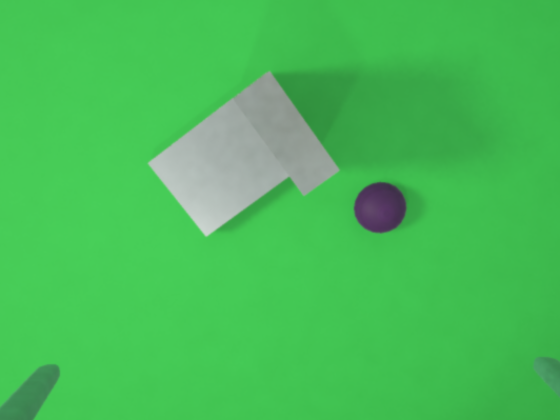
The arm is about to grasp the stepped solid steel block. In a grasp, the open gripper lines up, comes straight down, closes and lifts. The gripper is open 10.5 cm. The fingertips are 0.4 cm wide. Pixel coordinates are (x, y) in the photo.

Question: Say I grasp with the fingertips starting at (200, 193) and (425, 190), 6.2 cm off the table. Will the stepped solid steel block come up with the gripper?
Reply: No
